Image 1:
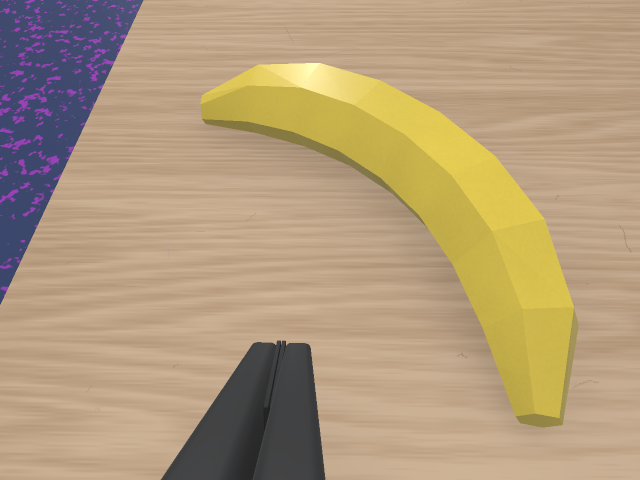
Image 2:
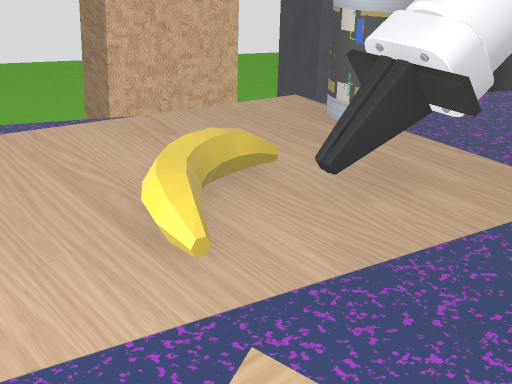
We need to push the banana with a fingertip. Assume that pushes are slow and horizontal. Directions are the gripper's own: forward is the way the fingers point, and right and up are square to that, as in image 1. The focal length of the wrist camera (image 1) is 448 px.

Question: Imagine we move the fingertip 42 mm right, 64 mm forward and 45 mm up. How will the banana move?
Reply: It slides, and turns counterclockwise by about 25° (seen from above).

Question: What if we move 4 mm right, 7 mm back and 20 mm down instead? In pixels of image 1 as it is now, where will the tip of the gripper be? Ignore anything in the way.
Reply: [295, 452]

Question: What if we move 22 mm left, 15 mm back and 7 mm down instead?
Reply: [163, 429]
